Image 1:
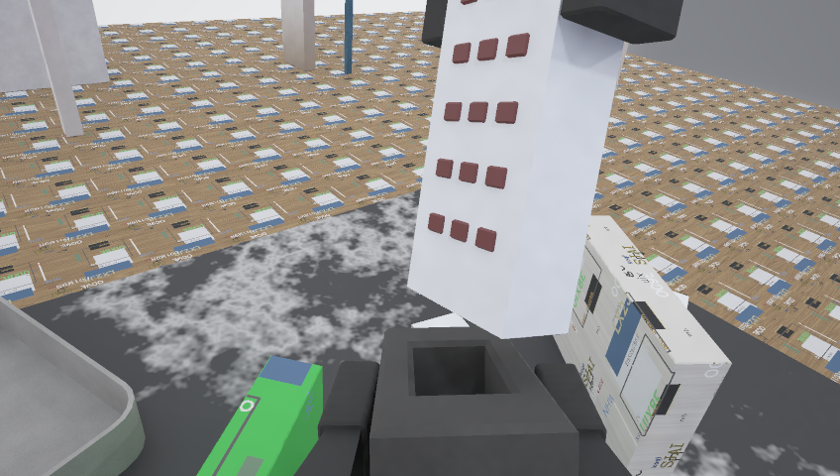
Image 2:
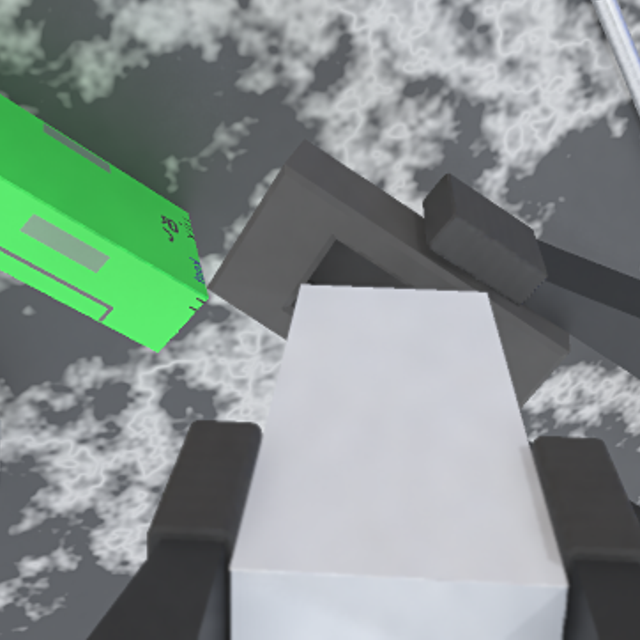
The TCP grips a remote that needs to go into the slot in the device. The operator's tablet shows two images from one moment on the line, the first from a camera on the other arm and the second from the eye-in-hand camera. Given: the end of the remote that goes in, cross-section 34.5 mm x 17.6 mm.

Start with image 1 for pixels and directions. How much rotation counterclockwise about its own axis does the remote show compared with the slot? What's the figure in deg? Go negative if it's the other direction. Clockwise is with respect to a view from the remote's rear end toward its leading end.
31
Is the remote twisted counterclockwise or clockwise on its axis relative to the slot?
counterclockwise
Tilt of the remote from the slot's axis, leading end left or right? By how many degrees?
9° left
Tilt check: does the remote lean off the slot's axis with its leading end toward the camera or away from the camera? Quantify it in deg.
4° away
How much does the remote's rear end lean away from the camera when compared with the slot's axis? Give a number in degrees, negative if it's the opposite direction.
-4
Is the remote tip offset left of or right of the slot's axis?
right
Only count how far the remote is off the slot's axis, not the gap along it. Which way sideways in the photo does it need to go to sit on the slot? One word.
left
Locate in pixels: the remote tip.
(480, 308)
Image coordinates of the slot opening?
(455, 363)
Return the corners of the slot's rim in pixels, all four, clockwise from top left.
(412, 342), (484, 340), (512, 390), (415, 393)
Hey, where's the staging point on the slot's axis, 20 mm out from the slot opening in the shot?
(454, 273)
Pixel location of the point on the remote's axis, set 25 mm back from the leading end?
(499, 195)
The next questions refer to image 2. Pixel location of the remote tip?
(391, 332)
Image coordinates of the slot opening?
(384, 323)
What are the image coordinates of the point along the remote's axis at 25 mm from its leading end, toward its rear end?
(392, 393)
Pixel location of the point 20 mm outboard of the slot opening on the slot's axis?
(367, 373)
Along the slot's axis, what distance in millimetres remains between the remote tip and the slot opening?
12.1 mm
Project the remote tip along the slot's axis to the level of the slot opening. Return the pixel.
(400, 303)
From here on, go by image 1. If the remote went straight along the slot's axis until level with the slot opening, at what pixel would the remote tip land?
(481, 362)
